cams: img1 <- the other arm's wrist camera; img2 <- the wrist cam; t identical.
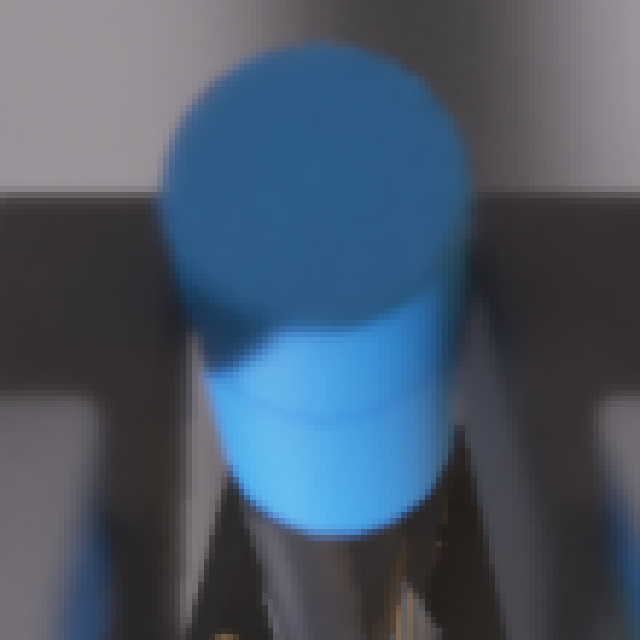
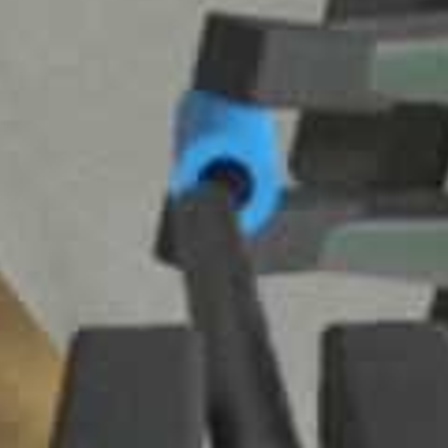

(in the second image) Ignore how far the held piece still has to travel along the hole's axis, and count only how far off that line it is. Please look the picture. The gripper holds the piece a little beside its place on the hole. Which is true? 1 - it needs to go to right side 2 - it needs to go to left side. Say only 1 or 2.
1

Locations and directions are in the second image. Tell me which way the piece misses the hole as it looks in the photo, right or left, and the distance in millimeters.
Left, 3 millimeters

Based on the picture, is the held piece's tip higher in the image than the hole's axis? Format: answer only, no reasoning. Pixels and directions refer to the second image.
Yes

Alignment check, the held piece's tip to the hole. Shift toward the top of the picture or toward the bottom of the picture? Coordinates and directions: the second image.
Down

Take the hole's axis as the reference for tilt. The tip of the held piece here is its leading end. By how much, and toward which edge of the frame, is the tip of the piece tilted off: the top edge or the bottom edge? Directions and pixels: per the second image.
3° toward the top edge
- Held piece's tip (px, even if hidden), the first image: (285, 475)
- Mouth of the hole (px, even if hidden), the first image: (337, 420)
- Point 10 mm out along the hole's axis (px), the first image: (341, 463)
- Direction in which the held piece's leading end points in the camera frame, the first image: [-0.09, -0.35, -0.93]
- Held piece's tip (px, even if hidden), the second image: (203, 209)
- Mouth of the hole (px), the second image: (225, 186)
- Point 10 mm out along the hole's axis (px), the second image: (226, 208)
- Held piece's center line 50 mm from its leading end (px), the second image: (247, 413)
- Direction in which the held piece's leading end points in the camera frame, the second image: [-0.05, -0.44, 0.90]
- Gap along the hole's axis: 28 mm
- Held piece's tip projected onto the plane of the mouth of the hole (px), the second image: (202, 146)
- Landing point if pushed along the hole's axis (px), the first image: (262, 355)

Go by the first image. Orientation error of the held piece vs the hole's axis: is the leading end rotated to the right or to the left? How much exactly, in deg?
Left, 1 degree

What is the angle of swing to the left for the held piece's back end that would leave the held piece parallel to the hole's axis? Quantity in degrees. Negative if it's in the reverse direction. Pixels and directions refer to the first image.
1
